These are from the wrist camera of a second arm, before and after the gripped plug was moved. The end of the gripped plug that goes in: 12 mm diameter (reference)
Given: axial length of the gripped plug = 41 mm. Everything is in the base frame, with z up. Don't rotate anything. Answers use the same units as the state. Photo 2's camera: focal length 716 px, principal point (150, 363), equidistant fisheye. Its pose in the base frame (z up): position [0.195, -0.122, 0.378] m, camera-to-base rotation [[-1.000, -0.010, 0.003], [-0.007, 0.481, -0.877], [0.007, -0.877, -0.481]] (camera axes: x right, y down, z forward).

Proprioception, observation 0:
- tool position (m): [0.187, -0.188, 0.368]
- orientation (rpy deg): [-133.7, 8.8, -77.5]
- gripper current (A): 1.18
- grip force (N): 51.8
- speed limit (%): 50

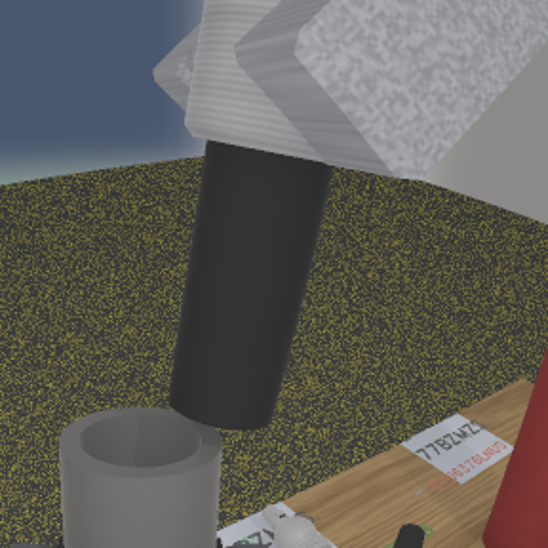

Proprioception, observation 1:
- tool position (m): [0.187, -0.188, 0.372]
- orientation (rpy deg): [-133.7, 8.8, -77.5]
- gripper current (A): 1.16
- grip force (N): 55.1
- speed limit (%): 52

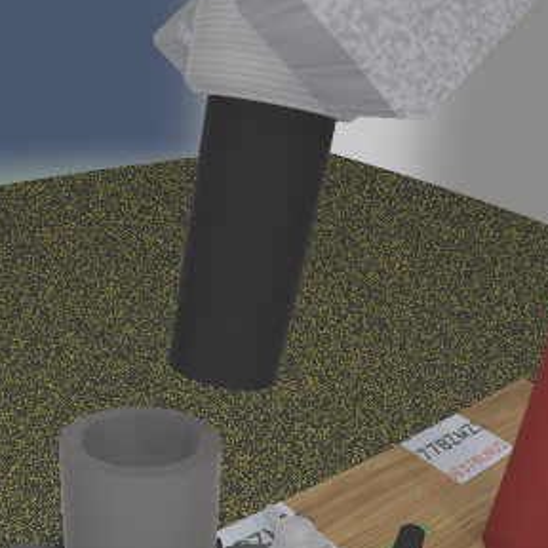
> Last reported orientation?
[-133.7, 8.8, -77.5]
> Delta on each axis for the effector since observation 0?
[0.000, 0.000, 0.004]
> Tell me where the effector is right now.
[0.187, -0.188, 0.372]
